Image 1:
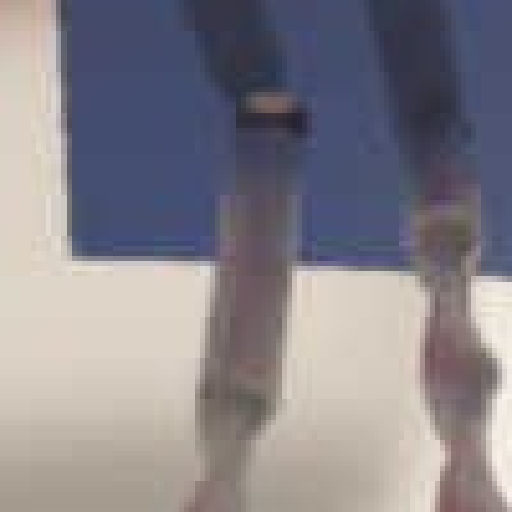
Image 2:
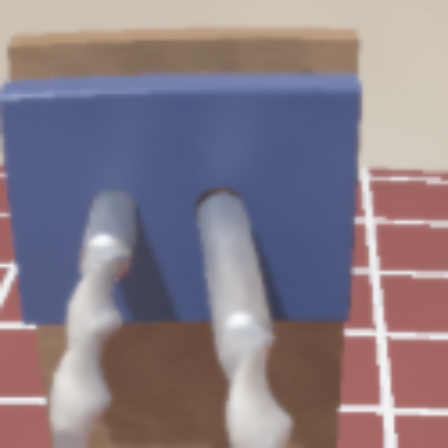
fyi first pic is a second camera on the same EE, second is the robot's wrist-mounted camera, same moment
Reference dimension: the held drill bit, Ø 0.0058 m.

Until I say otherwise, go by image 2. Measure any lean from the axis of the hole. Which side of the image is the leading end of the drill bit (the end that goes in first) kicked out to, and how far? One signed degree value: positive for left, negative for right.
4°
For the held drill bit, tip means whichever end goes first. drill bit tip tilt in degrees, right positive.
-4
